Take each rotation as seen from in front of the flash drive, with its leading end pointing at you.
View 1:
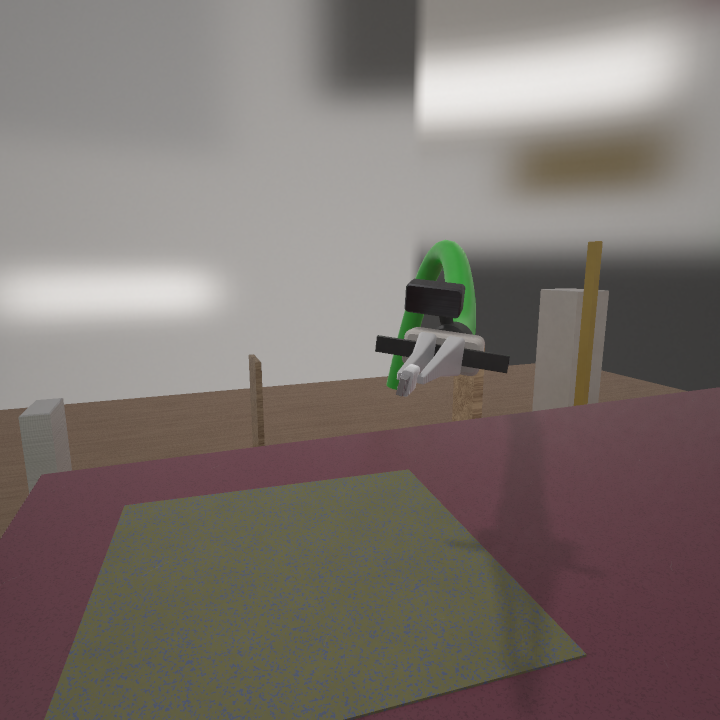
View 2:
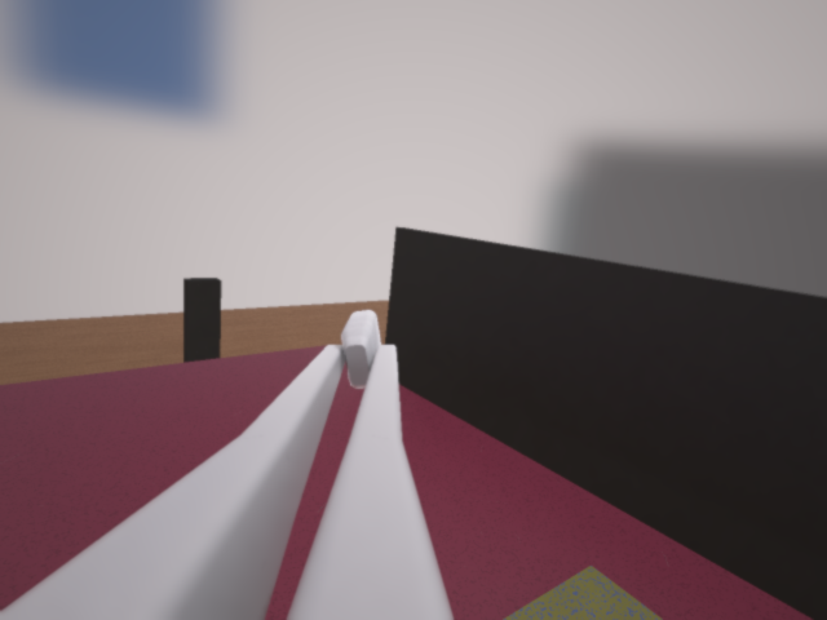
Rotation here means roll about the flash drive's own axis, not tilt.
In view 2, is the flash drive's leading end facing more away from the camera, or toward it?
Away
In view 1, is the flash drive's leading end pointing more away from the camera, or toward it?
Toward
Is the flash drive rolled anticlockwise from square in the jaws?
No
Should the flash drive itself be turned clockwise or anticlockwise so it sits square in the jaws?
Anticlockwise
